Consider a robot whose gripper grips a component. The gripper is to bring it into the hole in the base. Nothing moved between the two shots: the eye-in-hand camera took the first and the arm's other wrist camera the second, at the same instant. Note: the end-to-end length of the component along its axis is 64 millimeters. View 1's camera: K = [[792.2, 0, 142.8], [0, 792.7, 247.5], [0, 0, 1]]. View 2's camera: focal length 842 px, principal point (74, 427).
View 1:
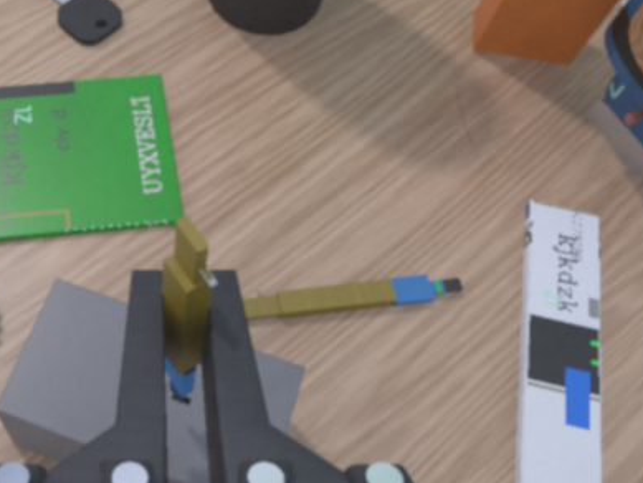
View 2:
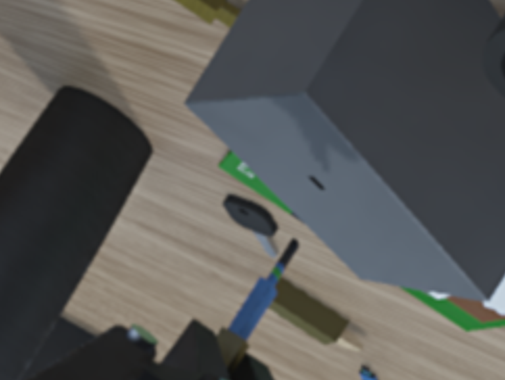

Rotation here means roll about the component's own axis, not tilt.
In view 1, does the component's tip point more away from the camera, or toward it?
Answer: Away

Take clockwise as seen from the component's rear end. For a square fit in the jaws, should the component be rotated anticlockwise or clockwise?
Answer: Clockwise

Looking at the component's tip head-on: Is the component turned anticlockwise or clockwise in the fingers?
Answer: Clockwise

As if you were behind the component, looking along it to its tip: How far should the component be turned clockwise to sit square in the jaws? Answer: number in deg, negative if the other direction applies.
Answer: 30.5
